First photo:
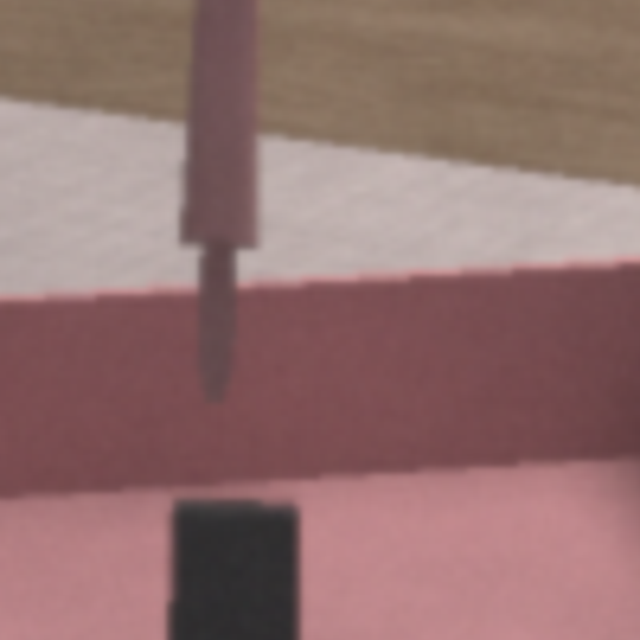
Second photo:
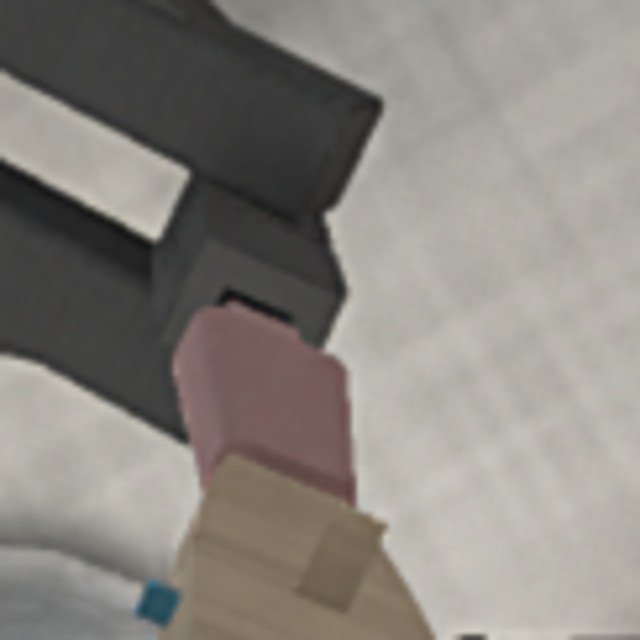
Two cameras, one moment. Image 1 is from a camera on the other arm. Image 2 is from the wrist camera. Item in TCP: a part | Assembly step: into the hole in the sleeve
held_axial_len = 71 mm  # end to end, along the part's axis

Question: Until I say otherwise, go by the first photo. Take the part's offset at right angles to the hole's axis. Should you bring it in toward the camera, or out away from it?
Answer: Out away from it
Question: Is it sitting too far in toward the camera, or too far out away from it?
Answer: Too far in toward the camera
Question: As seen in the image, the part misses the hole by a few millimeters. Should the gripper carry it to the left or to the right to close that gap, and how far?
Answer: To the right, 1.6 mm
